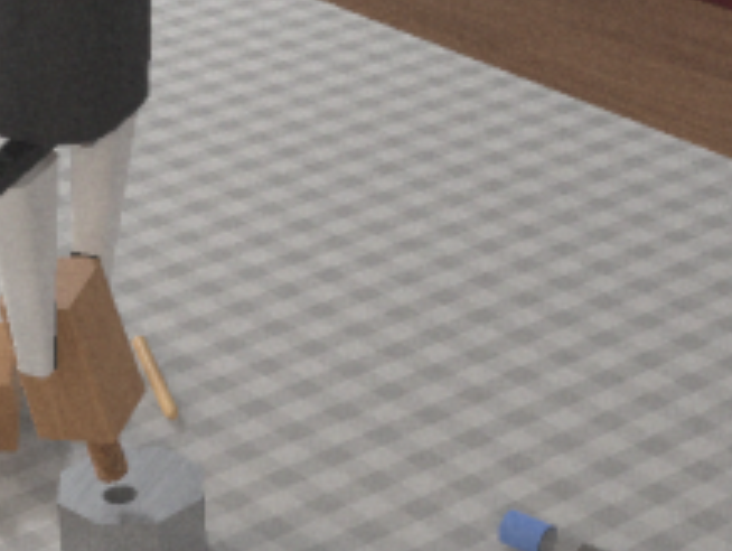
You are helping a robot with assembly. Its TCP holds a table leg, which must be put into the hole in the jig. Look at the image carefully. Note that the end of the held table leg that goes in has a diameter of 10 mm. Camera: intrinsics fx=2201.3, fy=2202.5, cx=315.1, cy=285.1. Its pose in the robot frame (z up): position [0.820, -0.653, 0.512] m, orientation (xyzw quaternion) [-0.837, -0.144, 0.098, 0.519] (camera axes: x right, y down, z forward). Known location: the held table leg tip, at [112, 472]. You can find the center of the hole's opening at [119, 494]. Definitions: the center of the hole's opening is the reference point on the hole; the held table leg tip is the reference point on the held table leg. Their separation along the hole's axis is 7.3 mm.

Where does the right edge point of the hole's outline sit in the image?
[137, 493]

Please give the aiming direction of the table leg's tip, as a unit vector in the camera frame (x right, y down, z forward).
[0.20, 0.79, 0.58]

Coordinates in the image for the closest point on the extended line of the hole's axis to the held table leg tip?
[118, 473]

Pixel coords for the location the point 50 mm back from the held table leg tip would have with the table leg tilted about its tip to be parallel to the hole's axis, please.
[103, 320]

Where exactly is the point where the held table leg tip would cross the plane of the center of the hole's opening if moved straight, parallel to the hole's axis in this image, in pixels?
[114, 493]

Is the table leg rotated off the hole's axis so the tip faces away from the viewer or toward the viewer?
away

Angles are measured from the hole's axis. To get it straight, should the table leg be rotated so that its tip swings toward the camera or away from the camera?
Toward the camera

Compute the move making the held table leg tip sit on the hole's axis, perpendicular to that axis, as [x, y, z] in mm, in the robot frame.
[1.8, 0.1, 0.0]

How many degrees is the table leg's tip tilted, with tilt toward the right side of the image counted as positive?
11.6°

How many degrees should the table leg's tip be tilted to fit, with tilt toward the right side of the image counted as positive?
-11.6°
